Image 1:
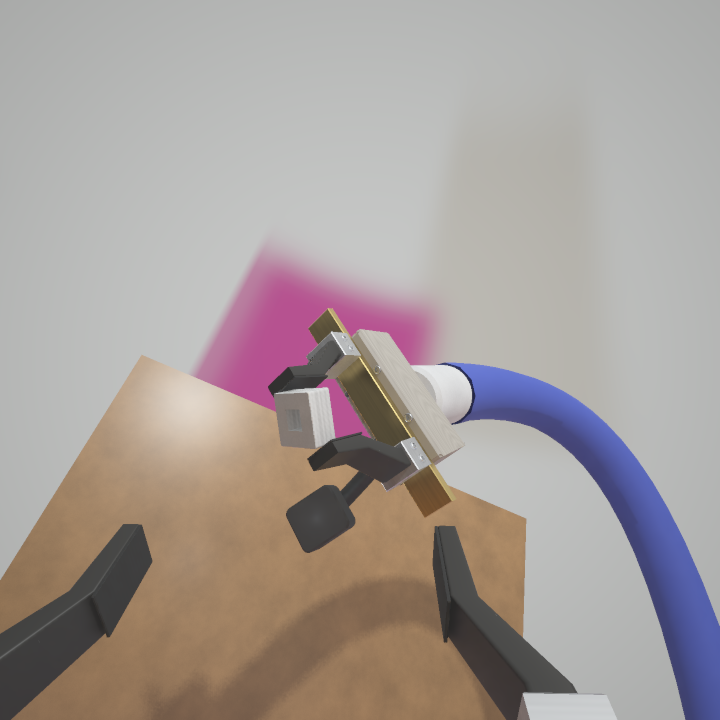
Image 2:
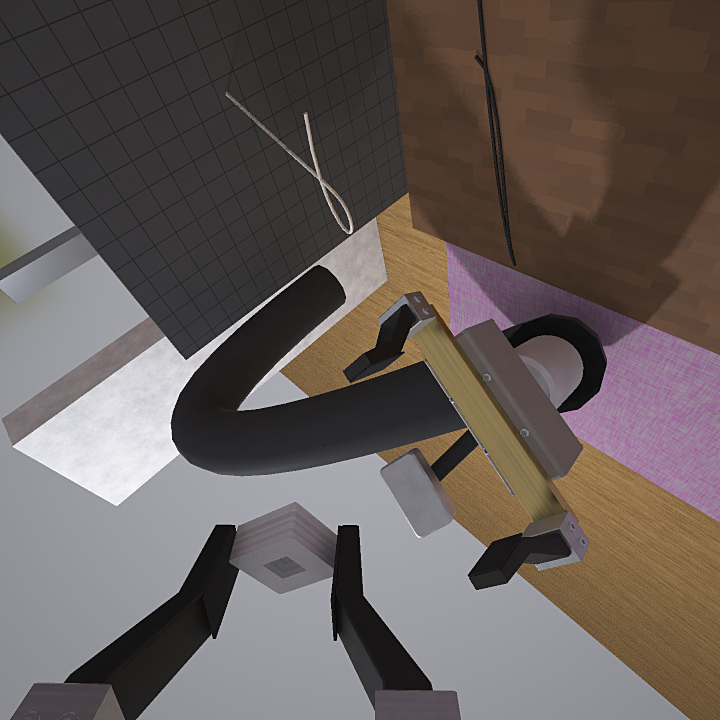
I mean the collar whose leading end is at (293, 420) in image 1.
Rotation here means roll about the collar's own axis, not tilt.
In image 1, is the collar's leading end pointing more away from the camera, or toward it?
Toward

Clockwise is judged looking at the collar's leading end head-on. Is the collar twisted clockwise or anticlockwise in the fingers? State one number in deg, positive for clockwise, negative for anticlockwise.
32
